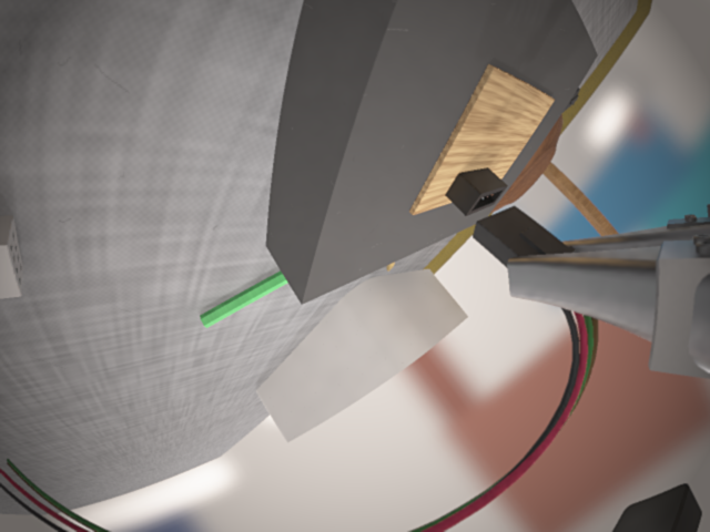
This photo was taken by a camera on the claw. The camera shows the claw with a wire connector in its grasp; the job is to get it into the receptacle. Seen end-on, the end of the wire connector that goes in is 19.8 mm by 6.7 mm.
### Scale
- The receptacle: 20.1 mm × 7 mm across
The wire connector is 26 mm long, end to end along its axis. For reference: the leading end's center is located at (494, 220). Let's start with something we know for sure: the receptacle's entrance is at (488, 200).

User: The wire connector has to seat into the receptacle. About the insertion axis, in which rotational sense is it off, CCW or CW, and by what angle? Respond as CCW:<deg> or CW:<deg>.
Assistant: CCW:12
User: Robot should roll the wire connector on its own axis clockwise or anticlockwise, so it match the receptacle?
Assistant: clockwise
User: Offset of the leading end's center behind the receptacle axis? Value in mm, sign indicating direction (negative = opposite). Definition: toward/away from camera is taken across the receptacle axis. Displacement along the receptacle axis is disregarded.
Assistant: -16.8
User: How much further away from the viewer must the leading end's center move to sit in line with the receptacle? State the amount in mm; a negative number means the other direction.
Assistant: +16.8
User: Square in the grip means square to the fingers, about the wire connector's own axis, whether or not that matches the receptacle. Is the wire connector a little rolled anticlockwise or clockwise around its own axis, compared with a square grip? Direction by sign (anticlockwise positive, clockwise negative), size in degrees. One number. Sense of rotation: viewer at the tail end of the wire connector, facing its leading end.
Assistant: +12
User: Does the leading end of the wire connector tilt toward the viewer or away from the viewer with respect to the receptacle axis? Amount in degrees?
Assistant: Away, 16°
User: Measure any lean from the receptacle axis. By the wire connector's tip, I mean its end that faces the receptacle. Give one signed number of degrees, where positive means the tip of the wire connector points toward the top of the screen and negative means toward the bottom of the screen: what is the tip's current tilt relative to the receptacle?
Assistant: -8
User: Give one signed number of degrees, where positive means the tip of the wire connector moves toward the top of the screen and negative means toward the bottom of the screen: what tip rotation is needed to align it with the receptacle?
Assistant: 8
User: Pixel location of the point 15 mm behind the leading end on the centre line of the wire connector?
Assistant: (528, 248)
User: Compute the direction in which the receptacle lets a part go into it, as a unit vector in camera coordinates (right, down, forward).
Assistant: [-0.57, -0.74, 0.36]
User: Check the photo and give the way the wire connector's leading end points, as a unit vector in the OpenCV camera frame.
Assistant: [-0.46, -0.62, 0.63]
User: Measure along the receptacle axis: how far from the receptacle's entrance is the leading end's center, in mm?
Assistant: 10.1 mm
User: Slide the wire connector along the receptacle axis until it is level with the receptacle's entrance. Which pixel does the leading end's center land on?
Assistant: (472, 199)
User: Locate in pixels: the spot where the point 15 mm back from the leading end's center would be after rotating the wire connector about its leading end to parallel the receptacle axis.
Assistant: (526, 255)
